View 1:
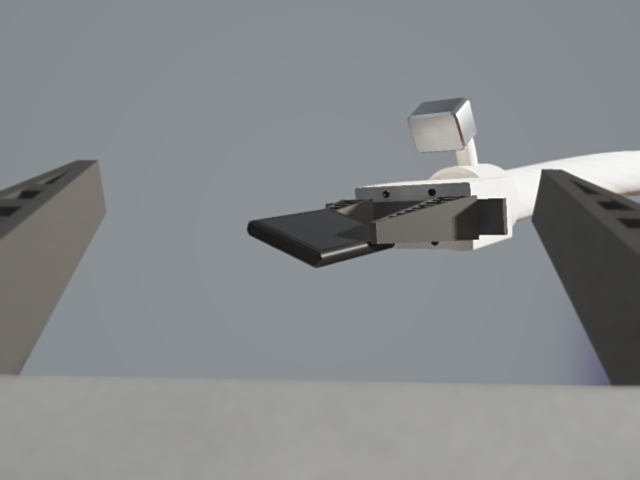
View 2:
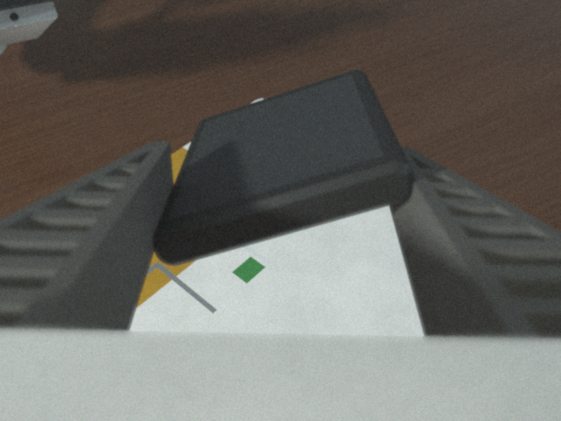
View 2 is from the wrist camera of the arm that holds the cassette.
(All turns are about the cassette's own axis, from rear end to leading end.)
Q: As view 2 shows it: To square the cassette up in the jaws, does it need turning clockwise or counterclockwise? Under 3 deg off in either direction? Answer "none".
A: Clockwise

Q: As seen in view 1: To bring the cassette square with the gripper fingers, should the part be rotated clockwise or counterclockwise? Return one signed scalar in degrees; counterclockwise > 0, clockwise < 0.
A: 19.5

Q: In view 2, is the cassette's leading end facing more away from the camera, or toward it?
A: Away
